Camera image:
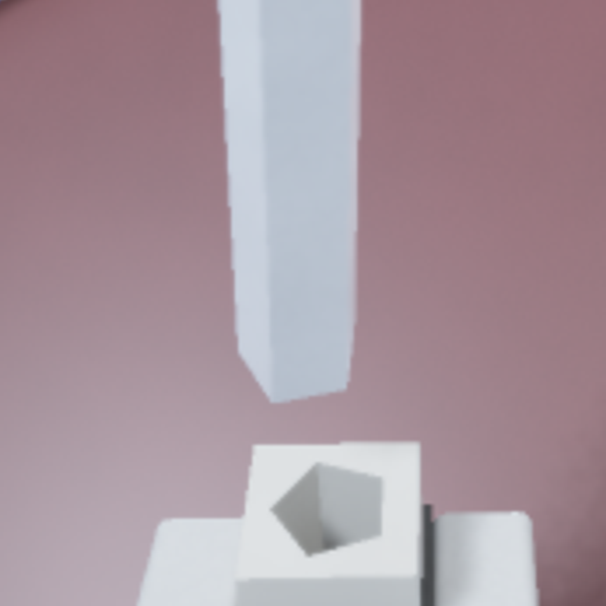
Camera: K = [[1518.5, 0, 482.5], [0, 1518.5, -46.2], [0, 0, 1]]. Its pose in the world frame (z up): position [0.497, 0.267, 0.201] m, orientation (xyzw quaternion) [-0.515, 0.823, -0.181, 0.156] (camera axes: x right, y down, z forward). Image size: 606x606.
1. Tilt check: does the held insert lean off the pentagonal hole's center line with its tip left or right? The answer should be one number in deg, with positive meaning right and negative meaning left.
-2
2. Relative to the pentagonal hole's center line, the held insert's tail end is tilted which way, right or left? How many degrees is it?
Right, 2°
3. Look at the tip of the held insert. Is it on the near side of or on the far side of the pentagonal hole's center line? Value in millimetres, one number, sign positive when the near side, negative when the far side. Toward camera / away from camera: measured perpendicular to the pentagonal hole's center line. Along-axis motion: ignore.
-1.7
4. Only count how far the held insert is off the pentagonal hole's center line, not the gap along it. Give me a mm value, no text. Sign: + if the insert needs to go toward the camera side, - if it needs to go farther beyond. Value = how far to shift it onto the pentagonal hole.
1.7
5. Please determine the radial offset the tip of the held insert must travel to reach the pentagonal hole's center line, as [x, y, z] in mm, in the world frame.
[-1.9, -1.1, 0.7]
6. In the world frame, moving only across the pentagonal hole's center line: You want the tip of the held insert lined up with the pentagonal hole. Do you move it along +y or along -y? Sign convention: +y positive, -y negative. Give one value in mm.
-1.1
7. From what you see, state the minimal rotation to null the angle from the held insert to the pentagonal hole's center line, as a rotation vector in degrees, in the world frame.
[1, 9, 3]
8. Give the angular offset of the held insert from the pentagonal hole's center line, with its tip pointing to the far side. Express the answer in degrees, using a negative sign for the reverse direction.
9
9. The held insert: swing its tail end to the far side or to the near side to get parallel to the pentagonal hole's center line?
Far side
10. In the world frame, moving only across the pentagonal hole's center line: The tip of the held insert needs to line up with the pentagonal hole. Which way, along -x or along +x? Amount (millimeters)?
-x, 1.9 mm
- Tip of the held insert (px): (300, 357)
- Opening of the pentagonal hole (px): (331, 507)
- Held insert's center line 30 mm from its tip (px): (295, 53)
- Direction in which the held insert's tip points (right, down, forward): [-0.06, 0.79, 0.61]
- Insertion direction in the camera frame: [0.00, 0.88, 0.48]
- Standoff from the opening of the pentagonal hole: 14.0 mm
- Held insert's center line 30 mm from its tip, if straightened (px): (271, 9)
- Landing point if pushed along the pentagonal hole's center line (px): (311, 492)
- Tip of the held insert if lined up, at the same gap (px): (321, 372)
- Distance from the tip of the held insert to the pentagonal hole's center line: 2.3 mm
